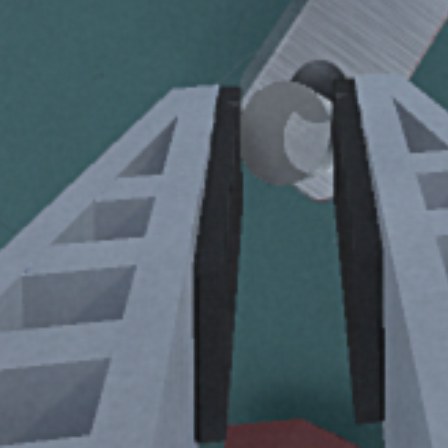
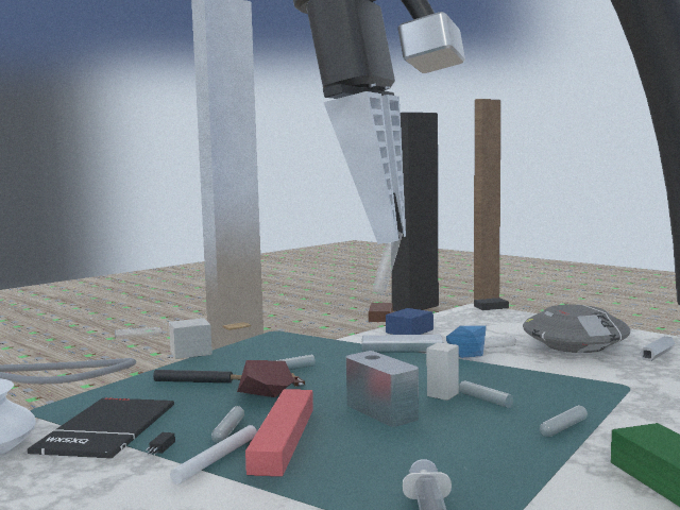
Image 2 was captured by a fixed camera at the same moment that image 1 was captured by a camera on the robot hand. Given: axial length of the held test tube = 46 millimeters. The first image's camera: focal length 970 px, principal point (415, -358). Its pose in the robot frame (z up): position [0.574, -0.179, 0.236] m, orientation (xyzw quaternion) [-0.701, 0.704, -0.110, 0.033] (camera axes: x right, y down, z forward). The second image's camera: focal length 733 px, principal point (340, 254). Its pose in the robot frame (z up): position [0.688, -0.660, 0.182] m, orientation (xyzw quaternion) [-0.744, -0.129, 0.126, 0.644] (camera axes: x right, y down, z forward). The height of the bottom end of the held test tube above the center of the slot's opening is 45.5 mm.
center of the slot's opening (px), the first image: (318, 91)
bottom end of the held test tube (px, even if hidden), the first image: (317, 136)
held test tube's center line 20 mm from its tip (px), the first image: (305, 135)
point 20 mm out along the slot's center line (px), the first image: (319, 120)
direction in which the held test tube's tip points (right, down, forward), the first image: [-0.01, 0.46, 0.89]
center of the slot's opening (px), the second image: (372, 357)
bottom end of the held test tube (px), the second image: (377, 294)
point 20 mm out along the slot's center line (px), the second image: (372, 329)
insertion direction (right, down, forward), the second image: [0.02, 0.99, 0.14]
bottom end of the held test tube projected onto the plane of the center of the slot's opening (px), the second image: (378, 357)
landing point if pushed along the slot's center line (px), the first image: (315, 66)
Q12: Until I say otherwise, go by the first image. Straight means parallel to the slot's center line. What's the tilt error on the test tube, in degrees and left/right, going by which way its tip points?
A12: 5° right
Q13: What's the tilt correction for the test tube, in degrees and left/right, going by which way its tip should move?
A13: 5° left
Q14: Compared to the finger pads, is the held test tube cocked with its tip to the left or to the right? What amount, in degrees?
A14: 6 deg right
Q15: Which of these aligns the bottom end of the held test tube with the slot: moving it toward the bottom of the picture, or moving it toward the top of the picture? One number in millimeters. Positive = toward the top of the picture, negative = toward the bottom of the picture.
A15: -4.4
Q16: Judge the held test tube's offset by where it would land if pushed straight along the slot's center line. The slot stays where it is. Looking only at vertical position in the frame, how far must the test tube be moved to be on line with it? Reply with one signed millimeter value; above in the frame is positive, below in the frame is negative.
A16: -4.4 mm
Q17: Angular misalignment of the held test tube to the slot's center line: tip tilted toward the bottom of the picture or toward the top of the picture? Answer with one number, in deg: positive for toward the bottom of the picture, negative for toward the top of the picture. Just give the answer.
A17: 16
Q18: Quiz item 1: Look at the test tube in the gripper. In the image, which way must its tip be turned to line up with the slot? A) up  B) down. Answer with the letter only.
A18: A
